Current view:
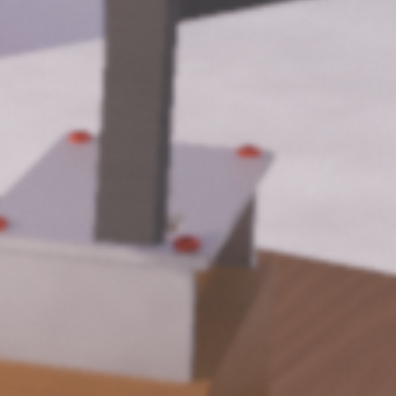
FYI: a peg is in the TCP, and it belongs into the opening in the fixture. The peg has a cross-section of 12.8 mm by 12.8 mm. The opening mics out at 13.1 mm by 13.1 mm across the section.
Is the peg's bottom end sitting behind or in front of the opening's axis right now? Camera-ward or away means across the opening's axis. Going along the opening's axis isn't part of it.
In front
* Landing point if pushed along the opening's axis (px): (129, 262)
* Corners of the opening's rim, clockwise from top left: (130, 208), (186, 214), (173, 232), (115, 226)
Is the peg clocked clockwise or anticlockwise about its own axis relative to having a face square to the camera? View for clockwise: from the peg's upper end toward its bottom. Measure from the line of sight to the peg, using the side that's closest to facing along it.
Clockwise
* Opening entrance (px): (151, 220)
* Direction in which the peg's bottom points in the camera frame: [-0.05, 1.00, 0.04]
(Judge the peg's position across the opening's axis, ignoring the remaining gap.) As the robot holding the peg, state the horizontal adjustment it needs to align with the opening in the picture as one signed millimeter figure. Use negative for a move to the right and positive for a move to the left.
-4.5 mm
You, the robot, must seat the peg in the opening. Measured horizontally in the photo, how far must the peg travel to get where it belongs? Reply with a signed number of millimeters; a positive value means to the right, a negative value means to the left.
+4.5 mm
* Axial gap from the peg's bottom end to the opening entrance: 4.4 mm
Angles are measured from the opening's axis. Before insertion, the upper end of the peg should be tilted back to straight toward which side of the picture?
Left
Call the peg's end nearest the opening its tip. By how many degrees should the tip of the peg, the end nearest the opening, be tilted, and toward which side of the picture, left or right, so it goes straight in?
2.1° to the right
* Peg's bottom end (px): (129, 243)
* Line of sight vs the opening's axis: 70.7°
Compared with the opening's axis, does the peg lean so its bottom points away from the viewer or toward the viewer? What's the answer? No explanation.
Toward
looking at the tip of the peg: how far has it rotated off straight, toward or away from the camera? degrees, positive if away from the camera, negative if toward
-16.0°
